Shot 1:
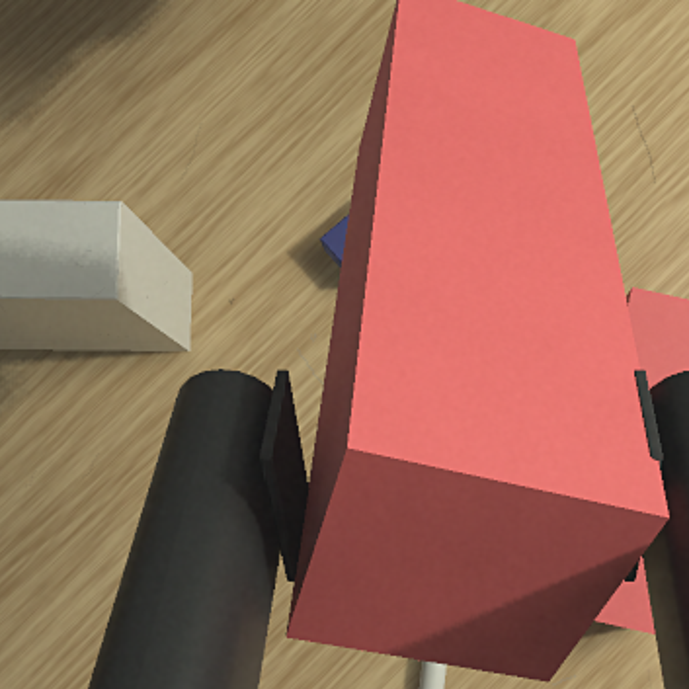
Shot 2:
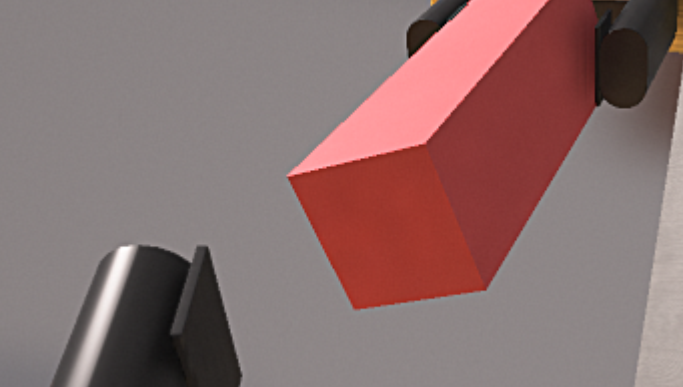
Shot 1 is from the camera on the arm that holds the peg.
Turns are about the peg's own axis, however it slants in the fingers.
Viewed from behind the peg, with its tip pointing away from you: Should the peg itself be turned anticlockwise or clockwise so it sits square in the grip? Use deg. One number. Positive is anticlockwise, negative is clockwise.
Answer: 18
